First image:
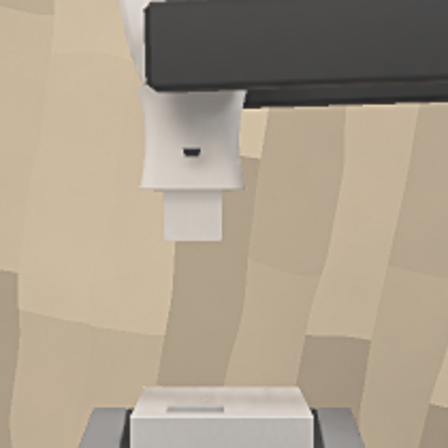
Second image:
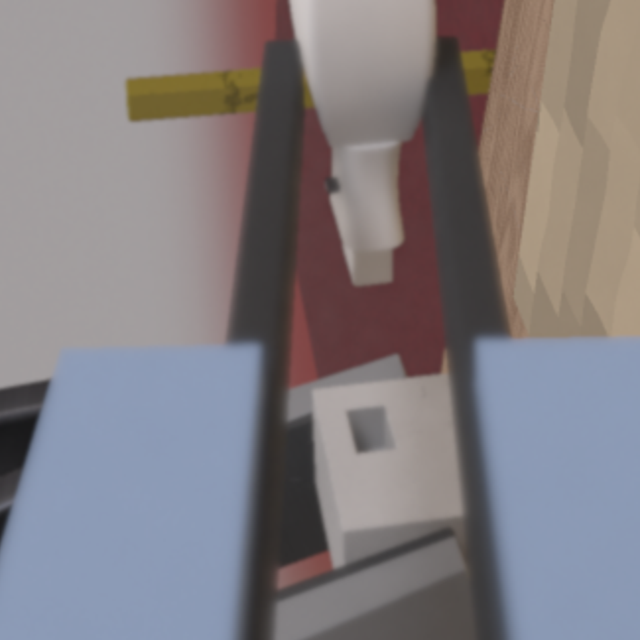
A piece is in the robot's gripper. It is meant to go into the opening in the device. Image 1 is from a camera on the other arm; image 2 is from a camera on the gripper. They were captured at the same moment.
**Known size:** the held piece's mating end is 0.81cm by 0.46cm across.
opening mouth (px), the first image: (195, 408)
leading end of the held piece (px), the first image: (193, 240)
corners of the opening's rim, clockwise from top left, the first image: (167, 405), (223, 405), (223, 412), (165, 412)
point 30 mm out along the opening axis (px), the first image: (193, 201)
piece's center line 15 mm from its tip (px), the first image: (192, 128)
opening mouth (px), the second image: (371, 428)
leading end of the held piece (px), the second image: (367, 266)
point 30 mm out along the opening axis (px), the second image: (366, 228)
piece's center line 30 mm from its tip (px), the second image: (359, 38)
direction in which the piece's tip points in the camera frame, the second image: [0.03, 0.90, 0.44]
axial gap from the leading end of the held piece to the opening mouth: 24.6 mm
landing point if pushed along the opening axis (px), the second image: (370, 428)
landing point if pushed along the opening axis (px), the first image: (195, 408)
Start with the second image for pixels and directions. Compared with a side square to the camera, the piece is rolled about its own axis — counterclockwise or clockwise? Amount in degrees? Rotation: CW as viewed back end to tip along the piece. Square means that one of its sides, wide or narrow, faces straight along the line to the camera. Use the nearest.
counterclockwise, 9 deg
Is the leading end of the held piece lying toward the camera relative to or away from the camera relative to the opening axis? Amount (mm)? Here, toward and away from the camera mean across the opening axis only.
0.0 mm
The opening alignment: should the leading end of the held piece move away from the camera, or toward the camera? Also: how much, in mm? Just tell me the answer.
0.0 mm
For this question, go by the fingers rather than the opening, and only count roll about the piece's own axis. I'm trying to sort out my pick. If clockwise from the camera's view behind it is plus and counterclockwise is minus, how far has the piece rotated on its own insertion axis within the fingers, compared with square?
-9°
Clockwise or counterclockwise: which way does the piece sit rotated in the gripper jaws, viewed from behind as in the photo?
Counterclockwise
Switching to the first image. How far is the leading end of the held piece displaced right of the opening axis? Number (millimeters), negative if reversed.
0.0
